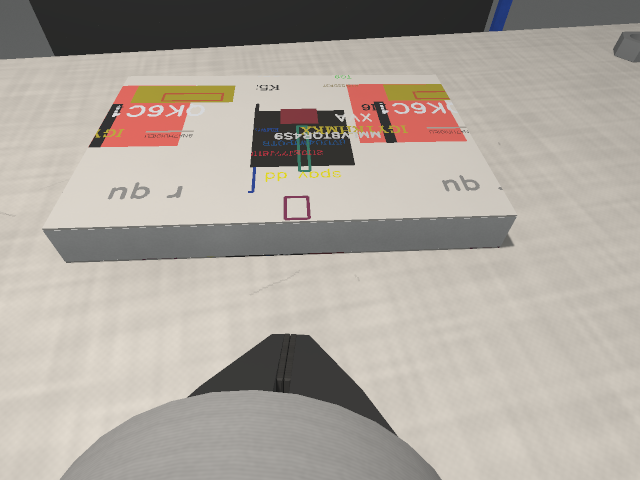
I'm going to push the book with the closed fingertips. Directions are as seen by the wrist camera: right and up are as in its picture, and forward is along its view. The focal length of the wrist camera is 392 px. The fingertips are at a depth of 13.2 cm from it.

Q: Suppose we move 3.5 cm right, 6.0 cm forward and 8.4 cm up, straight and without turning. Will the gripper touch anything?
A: Yes
